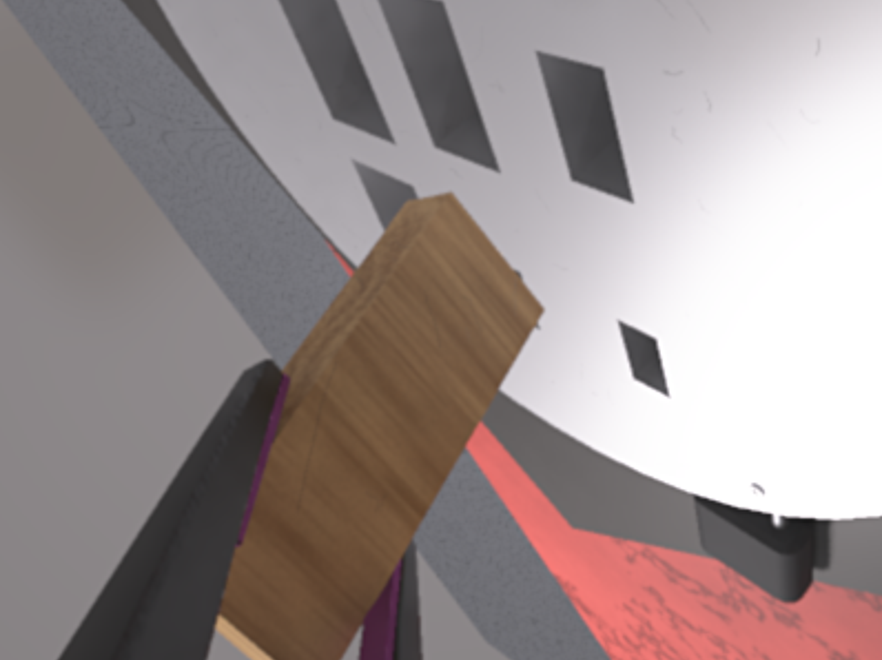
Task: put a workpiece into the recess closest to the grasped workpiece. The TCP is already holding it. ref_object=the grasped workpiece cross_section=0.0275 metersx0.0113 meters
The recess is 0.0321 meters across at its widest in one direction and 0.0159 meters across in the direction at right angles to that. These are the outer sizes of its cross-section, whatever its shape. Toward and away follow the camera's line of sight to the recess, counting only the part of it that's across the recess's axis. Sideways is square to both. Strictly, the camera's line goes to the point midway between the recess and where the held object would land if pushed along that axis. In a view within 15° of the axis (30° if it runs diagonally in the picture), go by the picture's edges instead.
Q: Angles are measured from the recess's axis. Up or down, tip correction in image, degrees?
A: Down 11°
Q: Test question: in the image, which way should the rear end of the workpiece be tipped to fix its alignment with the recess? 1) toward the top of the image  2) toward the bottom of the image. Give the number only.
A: 1
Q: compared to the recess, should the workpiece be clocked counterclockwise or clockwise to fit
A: clockwise
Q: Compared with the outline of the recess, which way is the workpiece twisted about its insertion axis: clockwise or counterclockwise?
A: It's twisted counterclockwise.
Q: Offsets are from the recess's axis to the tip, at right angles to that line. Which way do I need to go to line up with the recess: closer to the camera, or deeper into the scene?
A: Deeper into the scene.
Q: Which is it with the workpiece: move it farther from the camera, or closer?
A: Move it farther from the camera, 5.6 mm.
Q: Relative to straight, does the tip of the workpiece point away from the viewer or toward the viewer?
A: away
